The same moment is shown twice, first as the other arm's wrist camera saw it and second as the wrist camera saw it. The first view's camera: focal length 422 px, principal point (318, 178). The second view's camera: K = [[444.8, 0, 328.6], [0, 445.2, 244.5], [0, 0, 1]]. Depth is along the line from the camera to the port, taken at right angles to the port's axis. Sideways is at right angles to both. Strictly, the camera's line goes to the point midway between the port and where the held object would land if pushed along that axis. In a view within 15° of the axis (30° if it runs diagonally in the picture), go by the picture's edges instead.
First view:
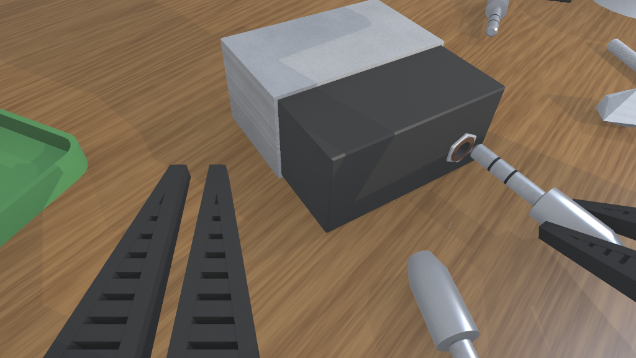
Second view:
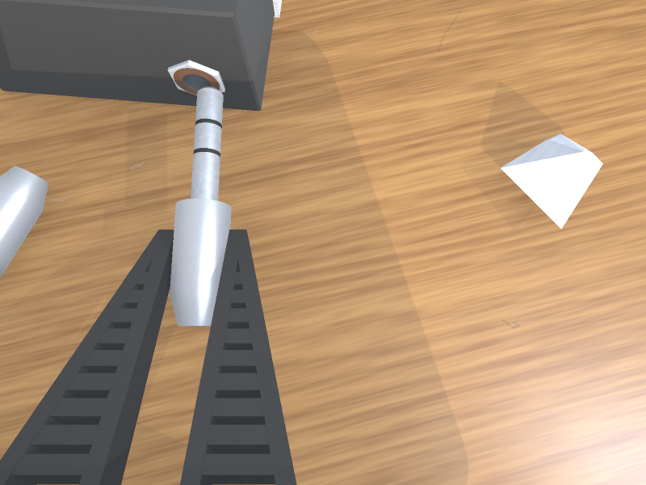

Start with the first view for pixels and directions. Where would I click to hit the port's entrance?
(462, 149)
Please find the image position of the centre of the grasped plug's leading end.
(474, 149)
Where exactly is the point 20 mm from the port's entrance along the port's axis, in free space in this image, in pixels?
(503, 182)
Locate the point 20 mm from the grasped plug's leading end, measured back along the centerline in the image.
(518, 182)
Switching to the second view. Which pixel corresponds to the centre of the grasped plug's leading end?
(210, 91)
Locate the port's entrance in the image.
(196, 82)
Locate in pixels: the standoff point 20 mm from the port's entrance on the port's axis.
(183, 154)
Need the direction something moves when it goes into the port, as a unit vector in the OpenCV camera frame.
[0.09, -0.96, 0.26]
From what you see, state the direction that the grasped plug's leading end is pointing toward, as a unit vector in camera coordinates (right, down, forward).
[0.00, -0.98, 0.19]
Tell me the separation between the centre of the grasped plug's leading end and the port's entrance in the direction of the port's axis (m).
0.0023
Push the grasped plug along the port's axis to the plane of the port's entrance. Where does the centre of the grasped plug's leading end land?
(212, 83)
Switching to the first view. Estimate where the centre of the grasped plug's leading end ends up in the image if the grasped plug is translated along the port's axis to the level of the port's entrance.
(470, 145)
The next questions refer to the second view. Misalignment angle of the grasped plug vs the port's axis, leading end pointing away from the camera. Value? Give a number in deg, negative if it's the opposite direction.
-2
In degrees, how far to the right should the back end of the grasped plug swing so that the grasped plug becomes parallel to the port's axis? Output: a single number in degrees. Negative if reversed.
-6
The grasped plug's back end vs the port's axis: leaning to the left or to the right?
right
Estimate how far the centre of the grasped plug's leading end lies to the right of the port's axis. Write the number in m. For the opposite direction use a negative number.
+0.0036
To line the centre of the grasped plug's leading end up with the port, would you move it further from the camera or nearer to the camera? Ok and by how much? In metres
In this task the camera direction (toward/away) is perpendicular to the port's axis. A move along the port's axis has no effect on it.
0.0016 m further
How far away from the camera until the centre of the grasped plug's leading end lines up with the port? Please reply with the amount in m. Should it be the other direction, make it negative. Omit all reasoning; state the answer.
+0.0016
